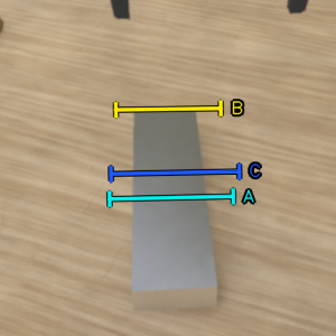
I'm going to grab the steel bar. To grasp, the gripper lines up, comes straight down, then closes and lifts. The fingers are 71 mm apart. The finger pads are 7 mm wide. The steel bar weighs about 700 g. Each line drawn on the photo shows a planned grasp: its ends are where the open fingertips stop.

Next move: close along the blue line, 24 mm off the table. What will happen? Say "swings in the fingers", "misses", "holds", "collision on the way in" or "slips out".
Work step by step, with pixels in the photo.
Open fingertips: (111, 173) and (239, 171)
Way in: clear.
Between the pads: nothing. They close 8 mm short of it.
Answer: misses
